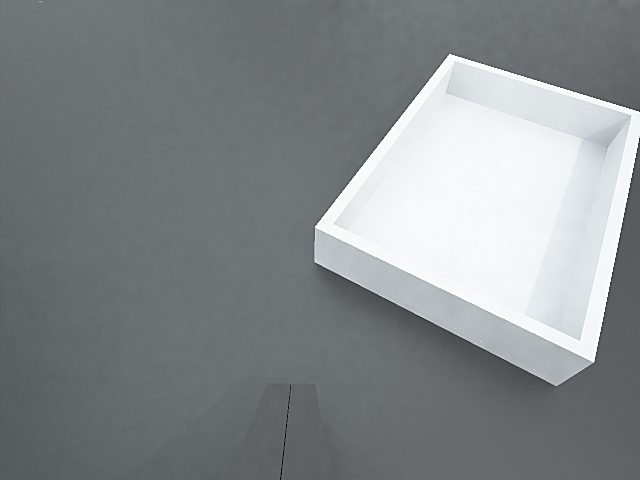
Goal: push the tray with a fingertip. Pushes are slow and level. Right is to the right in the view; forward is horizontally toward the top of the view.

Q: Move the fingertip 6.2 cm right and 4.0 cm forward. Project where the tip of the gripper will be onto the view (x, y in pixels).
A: (492, 277)

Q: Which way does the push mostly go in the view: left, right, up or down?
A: right

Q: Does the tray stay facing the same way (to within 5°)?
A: No
